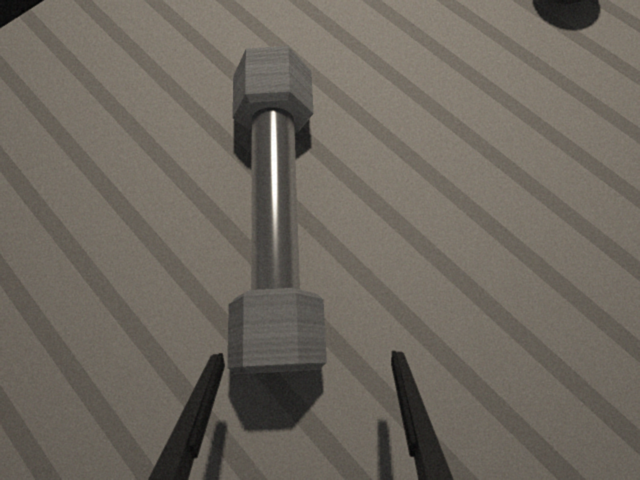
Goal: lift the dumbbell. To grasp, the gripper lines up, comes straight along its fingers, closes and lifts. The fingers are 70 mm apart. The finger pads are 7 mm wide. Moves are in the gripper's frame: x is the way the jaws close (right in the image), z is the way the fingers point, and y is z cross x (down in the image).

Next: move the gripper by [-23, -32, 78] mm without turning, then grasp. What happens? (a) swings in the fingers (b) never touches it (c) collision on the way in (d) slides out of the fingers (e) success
e

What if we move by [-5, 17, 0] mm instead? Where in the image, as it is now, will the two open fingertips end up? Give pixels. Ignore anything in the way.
[218, 388] and [377, 386]

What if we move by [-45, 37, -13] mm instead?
[126, 445] and [285, 443]

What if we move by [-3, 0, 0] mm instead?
[218, 359] and [384, 356]

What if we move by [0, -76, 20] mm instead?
[208, 170] and [394, 166]
